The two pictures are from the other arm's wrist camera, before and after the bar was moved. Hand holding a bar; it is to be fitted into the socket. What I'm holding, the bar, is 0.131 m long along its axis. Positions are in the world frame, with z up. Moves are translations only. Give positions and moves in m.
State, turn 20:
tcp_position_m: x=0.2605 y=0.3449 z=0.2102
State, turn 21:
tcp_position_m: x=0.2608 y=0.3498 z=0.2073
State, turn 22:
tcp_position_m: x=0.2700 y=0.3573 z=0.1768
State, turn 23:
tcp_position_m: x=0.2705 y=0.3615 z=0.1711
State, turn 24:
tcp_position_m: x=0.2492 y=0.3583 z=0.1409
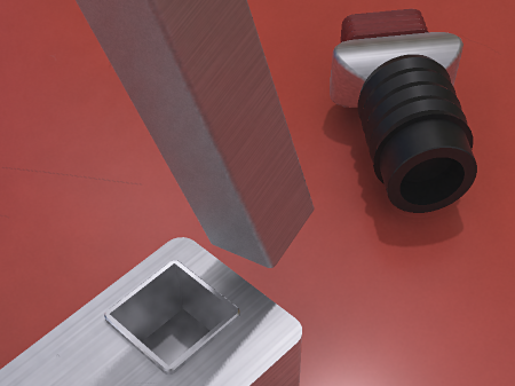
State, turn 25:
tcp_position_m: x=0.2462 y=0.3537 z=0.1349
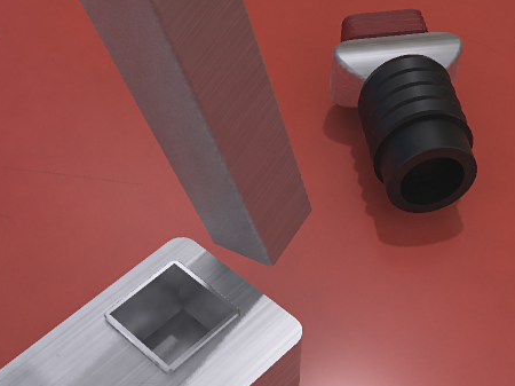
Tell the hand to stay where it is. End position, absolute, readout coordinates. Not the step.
x=0.2462 y=0.3537 z=0.1349
